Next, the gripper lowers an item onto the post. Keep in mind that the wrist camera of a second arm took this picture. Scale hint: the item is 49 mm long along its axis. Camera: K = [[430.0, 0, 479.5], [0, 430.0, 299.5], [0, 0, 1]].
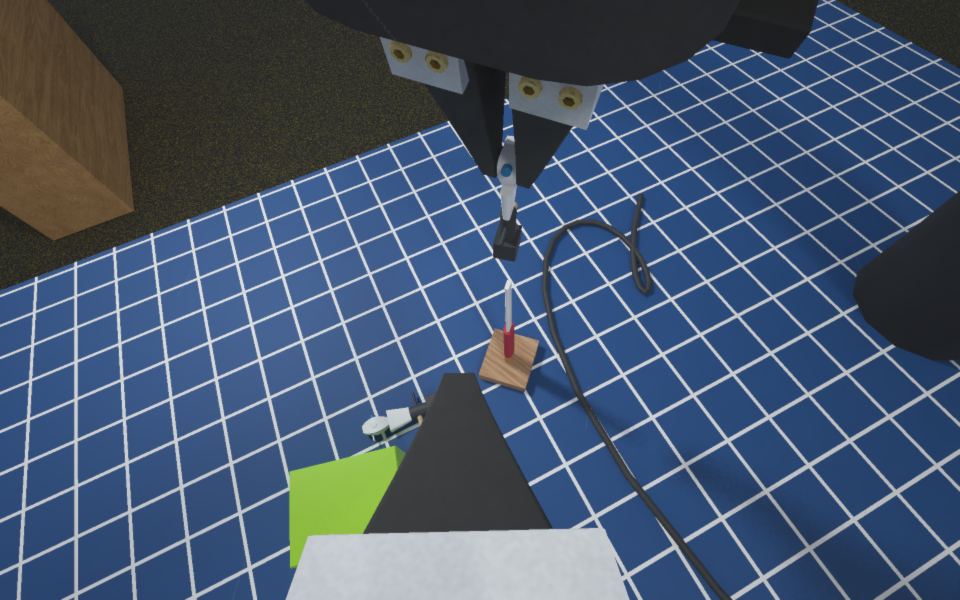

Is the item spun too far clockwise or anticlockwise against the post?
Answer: anticlockwise
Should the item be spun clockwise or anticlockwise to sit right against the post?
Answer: clockwise
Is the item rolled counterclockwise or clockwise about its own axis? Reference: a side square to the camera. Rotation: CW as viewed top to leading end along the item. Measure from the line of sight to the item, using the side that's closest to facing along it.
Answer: Clockwise
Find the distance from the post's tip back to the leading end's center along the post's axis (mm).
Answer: 28 mm
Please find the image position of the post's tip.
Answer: (507, 284)
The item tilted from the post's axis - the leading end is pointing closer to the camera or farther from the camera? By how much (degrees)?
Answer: Closer, 7°
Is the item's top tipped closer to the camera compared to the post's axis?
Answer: No
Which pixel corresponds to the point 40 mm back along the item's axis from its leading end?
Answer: (510, 165)
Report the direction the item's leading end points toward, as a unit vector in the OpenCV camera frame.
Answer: [0.03, 0.58, 0.81]
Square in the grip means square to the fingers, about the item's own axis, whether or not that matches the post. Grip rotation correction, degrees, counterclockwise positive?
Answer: -7°
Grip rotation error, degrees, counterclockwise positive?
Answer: +7°
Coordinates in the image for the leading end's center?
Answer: (507, 249)
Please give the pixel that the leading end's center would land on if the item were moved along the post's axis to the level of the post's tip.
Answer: (507, 284)
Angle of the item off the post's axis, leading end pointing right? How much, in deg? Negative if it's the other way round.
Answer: -2
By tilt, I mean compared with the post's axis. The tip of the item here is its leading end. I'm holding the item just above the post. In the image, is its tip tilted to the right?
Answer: No
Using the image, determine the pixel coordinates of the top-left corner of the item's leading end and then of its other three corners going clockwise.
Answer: (499, 236), (521, 239), (515, 262), (492, 258)
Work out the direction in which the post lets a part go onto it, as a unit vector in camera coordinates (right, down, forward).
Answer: [0.07, 0.48, 0.87]
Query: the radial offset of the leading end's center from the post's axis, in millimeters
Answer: 0 mm
